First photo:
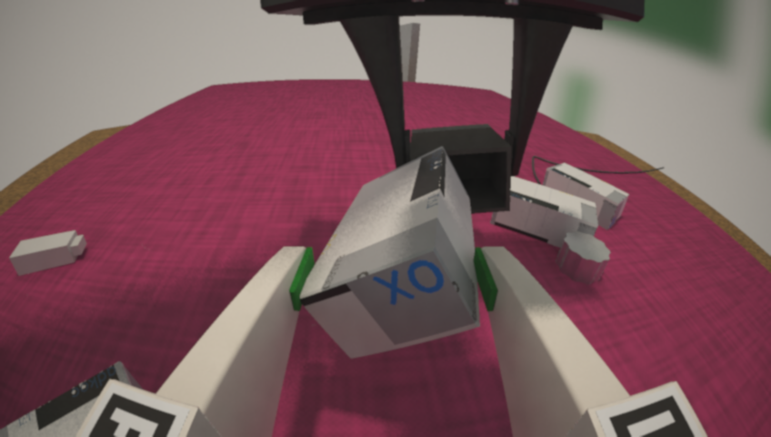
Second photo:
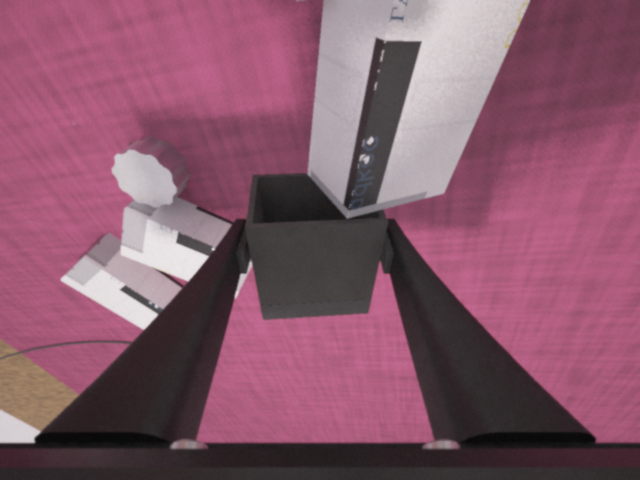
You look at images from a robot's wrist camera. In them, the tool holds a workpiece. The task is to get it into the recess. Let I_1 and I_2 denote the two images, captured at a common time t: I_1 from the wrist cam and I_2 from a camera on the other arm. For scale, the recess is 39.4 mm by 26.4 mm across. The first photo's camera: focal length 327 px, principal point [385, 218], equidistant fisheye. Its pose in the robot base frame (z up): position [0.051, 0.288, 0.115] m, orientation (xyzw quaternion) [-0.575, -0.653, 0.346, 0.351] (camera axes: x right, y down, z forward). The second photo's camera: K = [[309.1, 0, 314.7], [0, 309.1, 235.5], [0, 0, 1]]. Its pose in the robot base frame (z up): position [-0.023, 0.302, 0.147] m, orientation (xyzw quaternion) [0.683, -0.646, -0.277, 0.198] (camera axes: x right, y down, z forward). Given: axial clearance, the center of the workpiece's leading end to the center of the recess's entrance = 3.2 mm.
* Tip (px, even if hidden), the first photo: [416, 190]
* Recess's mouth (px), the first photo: [462, 183]
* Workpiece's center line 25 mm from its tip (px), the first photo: [409, 218]
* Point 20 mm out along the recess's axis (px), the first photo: [469, 202]
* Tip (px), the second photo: [375, 185]
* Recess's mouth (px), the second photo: [314, 196]
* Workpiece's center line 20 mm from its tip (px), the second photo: [390, 126]
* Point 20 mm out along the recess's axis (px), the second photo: [314, 139]
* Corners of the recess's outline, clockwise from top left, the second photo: [257, 177], [364, 173], [380, 218], [252, 223]
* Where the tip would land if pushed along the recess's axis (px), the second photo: [373, 193]
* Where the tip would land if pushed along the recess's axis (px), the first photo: [416, 187]

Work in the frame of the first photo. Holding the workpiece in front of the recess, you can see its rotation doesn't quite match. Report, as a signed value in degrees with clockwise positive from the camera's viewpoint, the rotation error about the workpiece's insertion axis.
-23 degrees

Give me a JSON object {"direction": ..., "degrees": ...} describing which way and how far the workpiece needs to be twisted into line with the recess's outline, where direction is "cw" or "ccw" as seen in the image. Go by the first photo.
{"direction": "cw", "degrees": 23}

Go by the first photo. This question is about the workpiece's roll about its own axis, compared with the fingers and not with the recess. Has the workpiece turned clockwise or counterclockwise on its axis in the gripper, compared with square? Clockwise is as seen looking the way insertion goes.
Counterclockwise

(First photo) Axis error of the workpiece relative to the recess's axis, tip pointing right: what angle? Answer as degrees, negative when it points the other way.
+5
